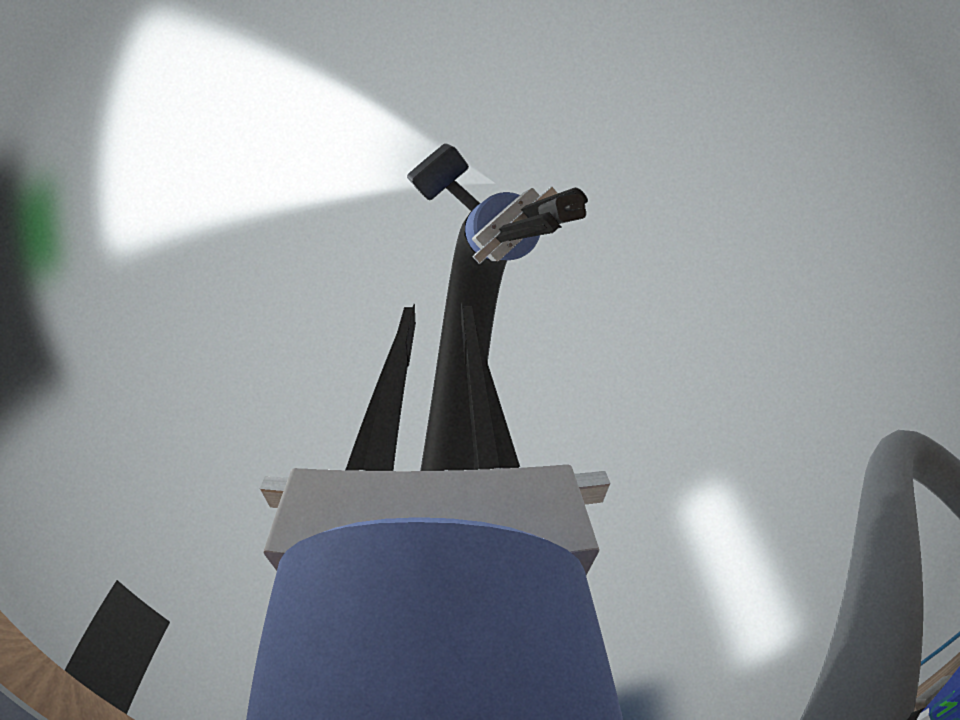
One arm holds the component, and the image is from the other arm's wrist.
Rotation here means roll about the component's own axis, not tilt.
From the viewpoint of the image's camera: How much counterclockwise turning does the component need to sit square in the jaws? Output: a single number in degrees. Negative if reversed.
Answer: 29

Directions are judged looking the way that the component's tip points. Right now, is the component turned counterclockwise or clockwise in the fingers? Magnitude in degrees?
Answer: 29° counterclockwise
